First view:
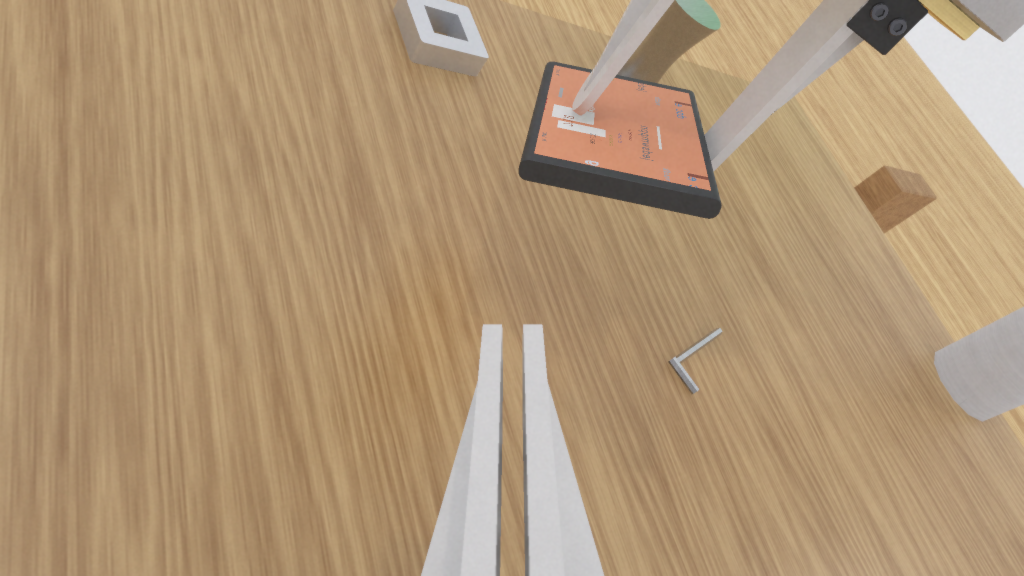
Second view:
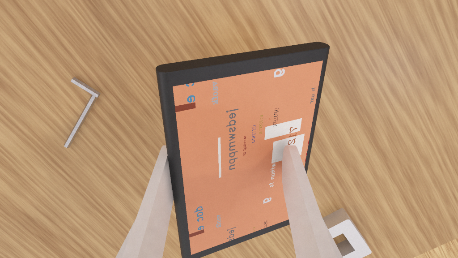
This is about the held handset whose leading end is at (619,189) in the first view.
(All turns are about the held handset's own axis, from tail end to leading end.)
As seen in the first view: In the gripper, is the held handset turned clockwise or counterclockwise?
counterclockwise

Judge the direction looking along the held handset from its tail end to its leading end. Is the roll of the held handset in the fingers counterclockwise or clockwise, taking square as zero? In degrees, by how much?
clockwise, 23°

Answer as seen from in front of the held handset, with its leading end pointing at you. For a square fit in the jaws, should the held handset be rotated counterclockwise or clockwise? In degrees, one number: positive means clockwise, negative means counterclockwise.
+23
